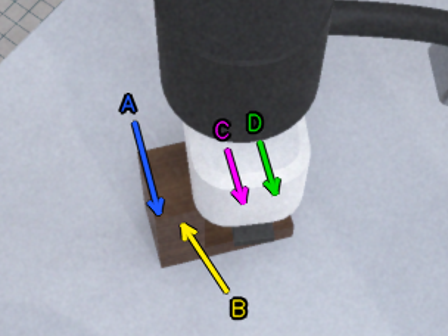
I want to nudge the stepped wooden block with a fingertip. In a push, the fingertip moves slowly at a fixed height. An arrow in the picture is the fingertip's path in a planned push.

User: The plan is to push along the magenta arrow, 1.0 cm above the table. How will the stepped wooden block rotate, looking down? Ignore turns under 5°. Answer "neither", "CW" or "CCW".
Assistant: CW
